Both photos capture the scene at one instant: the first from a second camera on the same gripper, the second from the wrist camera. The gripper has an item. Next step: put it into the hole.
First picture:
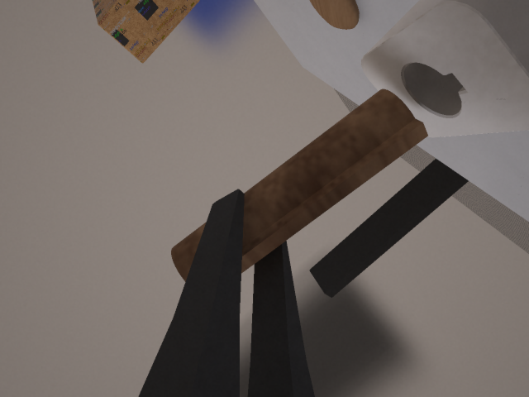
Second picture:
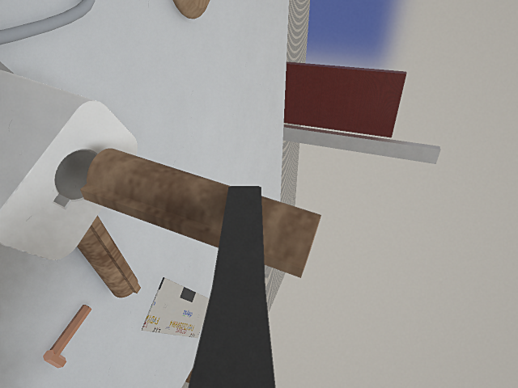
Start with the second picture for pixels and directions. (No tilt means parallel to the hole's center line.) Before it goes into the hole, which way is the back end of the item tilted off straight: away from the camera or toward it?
The back end is tilted 8° away from the camera.
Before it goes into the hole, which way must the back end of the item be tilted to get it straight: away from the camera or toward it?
The back end must be tilted 8° toward the camera.
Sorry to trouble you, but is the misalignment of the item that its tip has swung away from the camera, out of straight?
No
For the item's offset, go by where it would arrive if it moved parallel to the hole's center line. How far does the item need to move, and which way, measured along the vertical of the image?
5.7 mm toward the bottom
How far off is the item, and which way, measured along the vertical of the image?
5.7 mm toward the top
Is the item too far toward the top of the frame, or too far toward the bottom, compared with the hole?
Too far toward the top
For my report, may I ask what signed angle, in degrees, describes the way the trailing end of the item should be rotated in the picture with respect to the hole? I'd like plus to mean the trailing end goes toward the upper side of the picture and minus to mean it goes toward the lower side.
-4°
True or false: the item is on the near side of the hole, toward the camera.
False
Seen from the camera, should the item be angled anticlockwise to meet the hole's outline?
Yes
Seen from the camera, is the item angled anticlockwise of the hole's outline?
No
